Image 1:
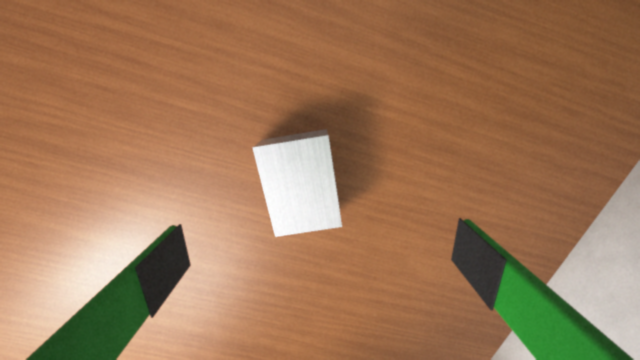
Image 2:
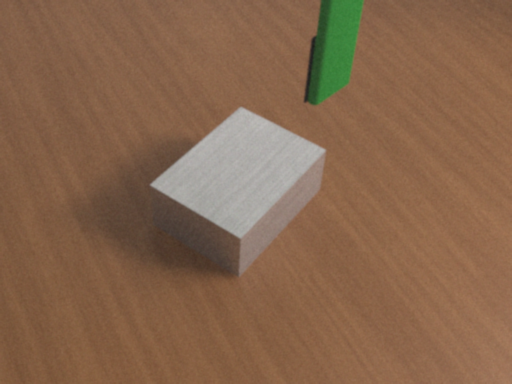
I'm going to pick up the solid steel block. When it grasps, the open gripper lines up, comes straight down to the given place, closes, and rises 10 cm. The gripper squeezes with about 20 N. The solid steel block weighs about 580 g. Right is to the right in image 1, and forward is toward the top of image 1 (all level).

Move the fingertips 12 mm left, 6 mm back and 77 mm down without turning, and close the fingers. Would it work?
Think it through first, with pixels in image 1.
Open fingertips: [226, 186] and [378, 183]
Their height above the table: 16 mm
Way in: clear.
The fingers overlap it by 9 mm from their tips.
Width at the pads: 49 mm
Once gripped, the pads press on it about 5° from head-on.
Weight: about 580 g
Center of mass: [301, 182], 1 mm horizontally from the middle of where it's gripped
The pads can hold that.
Answer: Yes

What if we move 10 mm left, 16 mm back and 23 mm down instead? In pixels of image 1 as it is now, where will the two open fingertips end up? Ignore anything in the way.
[194, 245] and [404, 240]

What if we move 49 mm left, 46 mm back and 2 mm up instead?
[91, 337] and [328, 332]

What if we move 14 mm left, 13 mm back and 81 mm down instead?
[225, 194] and [372, 191]

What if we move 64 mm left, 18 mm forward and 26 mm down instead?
[67, 179] and [294, 174]

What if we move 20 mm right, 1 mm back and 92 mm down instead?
[275, 173] and [417, 170]

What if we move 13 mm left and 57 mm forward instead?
[111, 87] and [445, 80]

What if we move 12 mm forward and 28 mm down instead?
[210, 190] and [429, 185]
